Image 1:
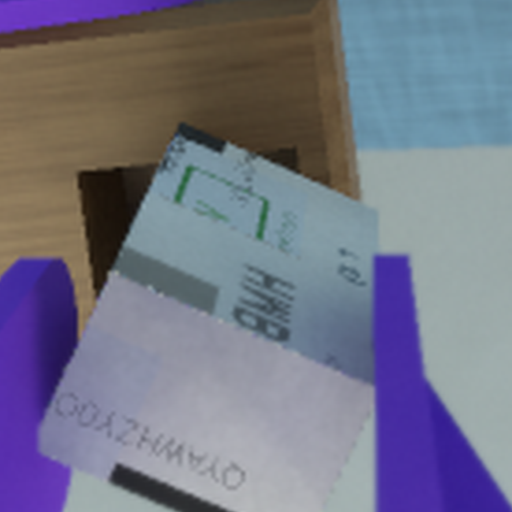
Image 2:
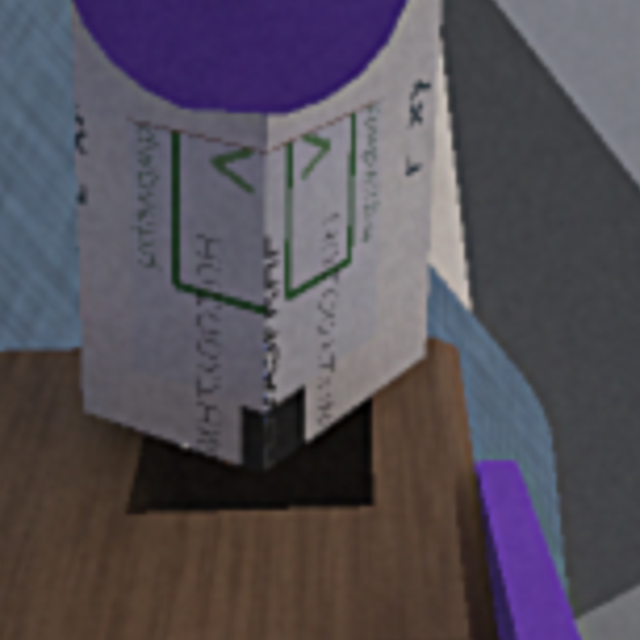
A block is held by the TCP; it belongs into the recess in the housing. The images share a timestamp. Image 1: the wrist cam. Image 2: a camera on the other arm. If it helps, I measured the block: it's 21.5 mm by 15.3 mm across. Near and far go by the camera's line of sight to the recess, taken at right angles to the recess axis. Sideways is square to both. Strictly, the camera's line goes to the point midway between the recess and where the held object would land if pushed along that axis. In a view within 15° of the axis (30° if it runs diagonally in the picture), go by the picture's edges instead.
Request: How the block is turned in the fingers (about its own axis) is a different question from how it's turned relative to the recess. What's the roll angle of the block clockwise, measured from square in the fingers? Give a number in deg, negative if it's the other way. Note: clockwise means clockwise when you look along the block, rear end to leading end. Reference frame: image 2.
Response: 26
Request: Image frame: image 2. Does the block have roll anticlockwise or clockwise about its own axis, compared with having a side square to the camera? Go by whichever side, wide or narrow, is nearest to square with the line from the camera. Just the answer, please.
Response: clockwise
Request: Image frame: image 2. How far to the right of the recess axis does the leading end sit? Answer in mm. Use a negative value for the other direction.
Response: 0.3
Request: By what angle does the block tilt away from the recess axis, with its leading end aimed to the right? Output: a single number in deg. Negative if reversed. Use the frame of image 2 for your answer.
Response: -3
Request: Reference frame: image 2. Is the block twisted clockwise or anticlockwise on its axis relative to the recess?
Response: clockwise
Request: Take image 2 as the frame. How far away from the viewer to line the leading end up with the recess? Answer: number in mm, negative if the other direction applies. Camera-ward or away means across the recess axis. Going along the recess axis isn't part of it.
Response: -5.3
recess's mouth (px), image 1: (196, 236)
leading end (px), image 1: (248, 232)
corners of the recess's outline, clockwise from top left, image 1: (76, 172), (296, 147), (316, 300), (98, 324)
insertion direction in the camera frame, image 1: [0.01, -0.14, 0.99]
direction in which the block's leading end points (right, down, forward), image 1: [0.00, -0.20, 0.98]
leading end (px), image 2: (260, 382)
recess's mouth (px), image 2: (258, 427)
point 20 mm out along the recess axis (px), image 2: (242, 158)
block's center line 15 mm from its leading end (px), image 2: (262, 189)
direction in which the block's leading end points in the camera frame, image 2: [-0.03, 0.94, 0.34]
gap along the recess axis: 0.9 mm
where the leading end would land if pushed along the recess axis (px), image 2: (261, 393)
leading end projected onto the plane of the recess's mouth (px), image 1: (249, 230)
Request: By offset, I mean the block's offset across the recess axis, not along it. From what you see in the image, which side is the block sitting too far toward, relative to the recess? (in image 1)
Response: The right
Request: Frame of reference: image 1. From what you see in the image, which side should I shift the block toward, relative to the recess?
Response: The left
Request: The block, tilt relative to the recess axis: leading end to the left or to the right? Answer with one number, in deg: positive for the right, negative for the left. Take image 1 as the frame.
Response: -2
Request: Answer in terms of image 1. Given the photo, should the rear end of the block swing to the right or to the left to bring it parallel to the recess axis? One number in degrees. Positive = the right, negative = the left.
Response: -2
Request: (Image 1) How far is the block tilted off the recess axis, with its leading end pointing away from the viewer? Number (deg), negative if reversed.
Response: -3
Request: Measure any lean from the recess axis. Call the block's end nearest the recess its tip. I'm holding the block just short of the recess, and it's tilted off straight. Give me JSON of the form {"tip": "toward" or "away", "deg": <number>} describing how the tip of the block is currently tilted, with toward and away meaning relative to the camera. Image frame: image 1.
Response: {"tip": "toward", "deg": 3}
